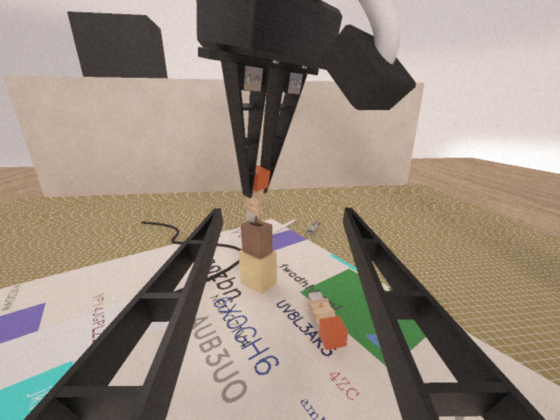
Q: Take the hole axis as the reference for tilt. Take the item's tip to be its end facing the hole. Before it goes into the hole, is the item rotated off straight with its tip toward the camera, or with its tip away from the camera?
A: It's rotated with its tip away from the camera.
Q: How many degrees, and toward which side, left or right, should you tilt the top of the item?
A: 8 degrees, left
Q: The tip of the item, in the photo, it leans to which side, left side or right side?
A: left
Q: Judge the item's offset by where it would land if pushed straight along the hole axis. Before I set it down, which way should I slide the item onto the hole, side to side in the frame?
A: Right
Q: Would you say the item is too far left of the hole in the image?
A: Yes
